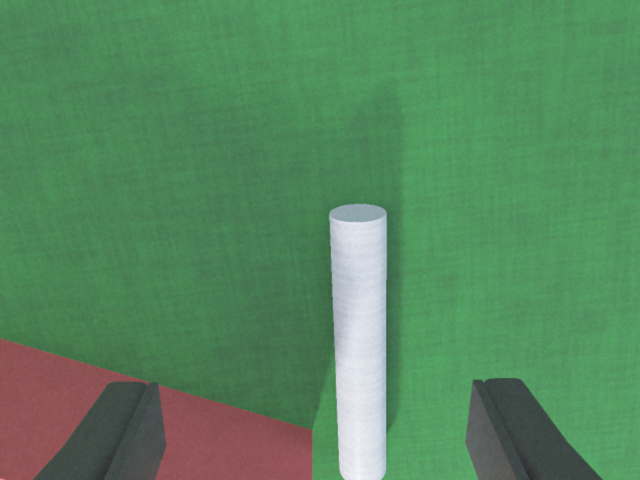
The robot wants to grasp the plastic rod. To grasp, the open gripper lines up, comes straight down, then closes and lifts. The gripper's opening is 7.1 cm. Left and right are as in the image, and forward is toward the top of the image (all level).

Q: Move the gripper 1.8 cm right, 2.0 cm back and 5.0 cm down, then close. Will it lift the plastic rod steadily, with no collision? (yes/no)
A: no
